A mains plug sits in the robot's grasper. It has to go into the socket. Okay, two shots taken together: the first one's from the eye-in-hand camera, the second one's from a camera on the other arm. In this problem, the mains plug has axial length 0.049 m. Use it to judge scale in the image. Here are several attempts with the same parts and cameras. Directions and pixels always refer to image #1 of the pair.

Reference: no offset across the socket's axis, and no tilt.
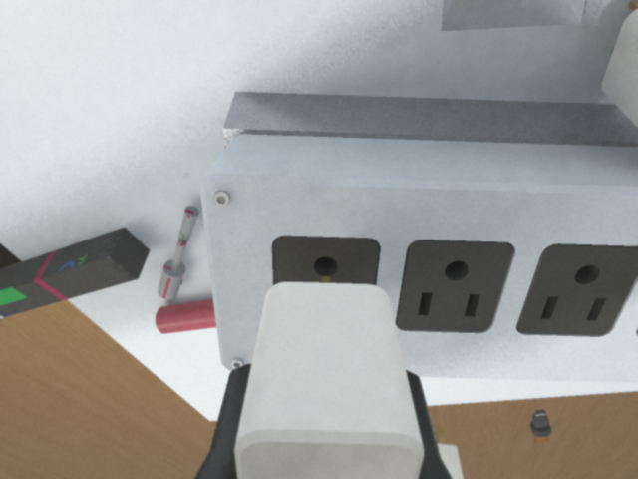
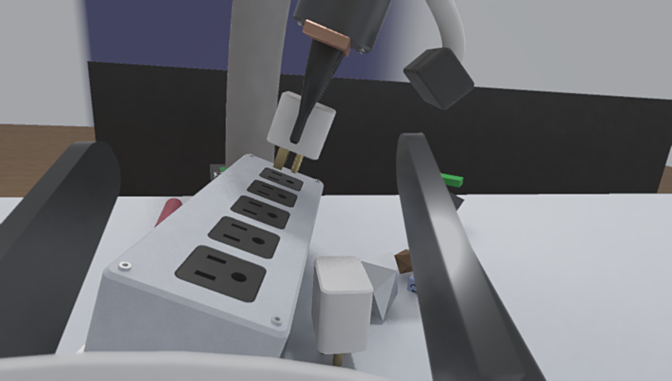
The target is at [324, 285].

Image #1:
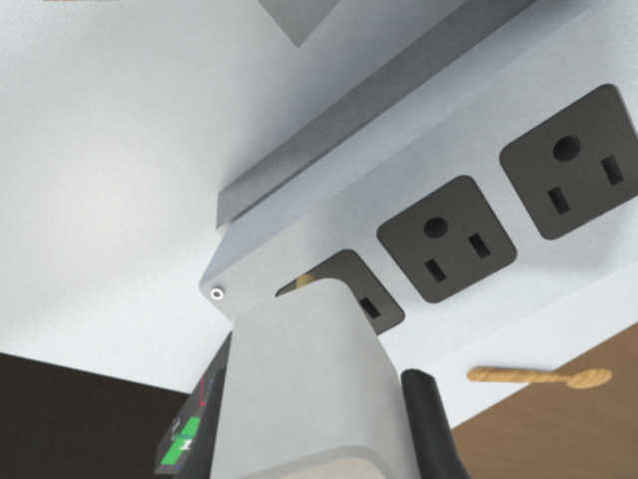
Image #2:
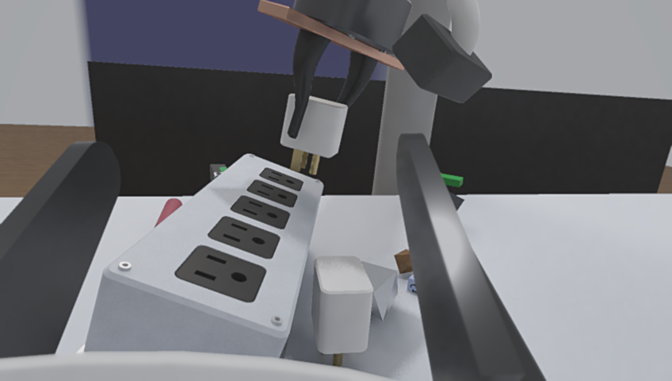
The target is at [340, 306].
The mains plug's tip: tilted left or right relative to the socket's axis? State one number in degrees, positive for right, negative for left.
-5.4
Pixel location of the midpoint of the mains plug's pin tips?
[316, 297]

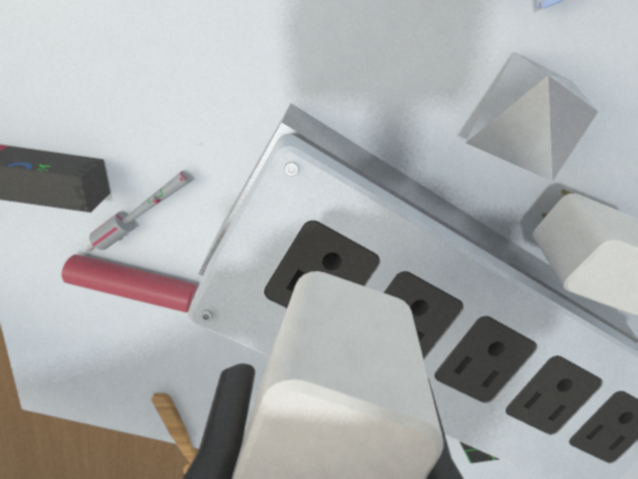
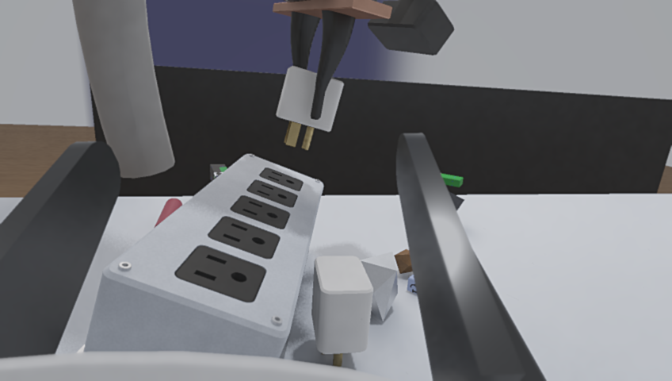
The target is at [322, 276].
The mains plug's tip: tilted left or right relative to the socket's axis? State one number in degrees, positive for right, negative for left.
9.5
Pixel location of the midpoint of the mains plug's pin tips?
[334, 314]

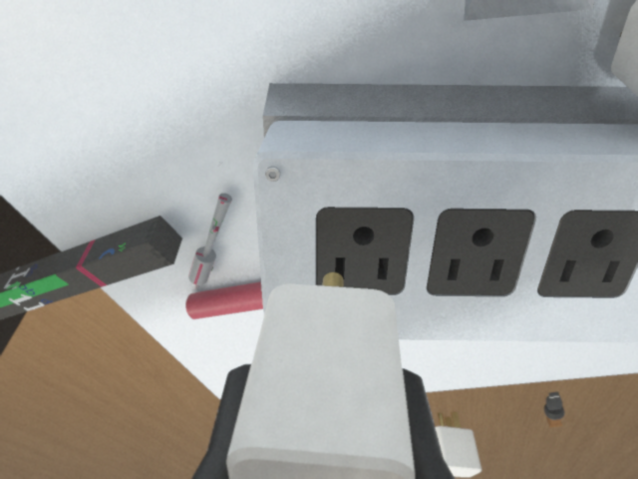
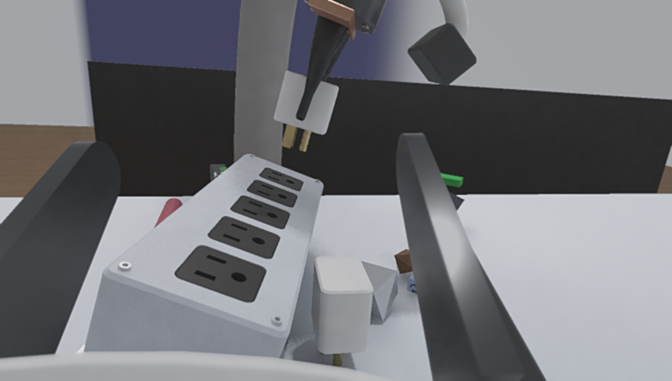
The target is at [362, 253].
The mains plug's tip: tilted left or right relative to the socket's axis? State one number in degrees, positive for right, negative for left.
4.1
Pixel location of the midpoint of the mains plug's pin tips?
[332, 297]
